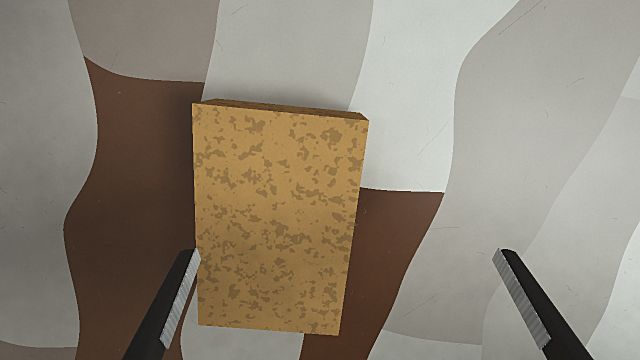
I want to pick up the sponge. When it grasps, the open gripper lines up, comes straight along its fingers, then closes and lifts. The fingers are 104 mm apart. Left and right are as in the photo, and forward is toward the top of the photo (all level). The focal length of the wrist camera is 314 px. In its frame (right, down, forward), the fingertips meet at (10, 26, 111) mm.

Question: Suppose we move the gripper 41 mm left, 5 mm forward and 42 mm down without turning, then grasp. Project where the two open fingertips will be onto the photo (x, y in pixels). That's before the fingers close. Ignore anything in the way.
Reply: (143, 198) and (363, 198)

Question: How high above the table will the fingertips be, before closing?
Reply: 10 mm

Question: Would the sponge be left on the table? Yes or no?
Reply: No

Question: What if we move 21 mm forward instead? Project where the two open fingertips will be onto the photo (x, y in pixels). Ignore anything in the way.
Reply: (191, 197) and (505, 198)

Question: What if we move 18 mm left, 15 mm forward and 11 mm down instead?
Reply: (157, 203) and (438, 203)

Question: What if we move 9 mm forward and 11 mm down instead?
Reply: (207, 217) and (482, 217)
